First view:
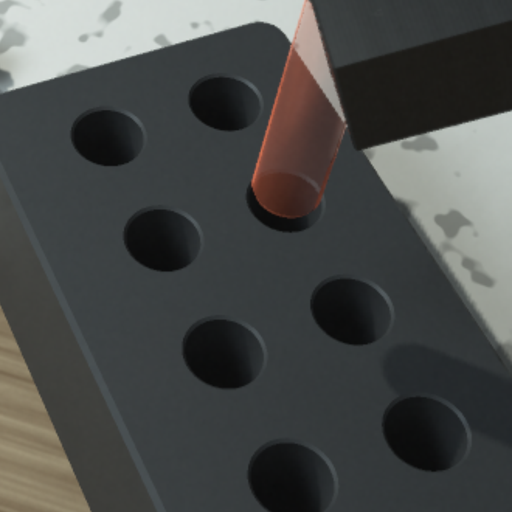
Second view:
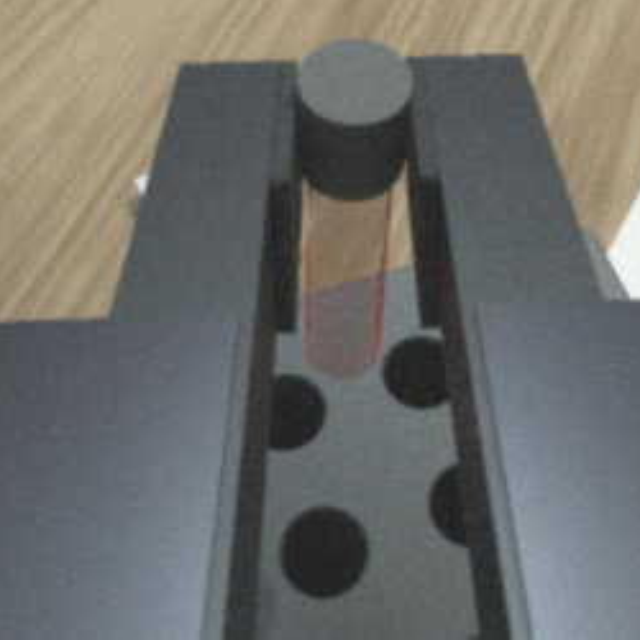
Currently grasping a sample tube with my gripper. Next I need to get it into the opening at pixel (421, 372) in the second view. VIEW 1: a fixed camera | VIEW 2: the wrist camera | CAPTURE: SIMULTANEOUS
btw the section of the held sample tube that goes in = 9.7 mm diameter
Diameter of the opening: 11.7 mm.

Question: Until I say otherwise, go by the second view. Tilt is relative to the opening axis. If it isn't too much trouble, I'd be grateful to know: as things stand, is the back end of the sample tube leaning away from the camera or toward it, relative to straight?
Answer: Toward

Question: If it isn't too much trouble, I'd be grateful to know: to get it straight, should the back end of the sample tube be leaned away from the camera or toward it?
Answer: Away

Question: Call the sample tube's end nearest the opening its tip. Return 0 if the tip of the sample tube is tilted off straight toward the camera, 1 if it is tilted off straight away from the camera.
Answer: 1

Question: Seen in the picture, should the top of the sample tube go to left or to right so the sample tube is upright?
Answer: left

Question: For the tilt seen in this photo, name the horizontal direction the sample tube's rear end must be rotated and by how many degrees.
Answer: Left, 3°

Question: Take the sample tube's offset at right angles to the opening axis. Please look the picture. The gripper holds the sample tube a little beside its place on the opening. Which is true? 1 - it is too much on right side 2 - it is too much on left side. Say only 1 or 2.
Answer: 2

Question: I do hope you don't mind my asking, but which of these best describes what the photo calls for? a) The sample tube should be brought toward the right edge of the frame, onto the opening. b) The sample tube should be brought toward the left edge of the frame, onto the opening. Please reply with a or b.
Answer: a

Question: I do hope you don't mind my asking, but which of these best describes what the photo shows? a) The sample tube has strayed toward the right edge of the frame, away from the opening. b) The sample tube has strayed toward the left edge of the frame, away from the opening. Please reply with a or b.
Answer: b

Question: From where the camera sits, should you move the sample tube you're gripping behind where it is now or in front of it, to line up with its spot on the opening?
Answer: Behind

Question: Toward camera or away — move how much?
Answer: 12.9 mm away from the camera.
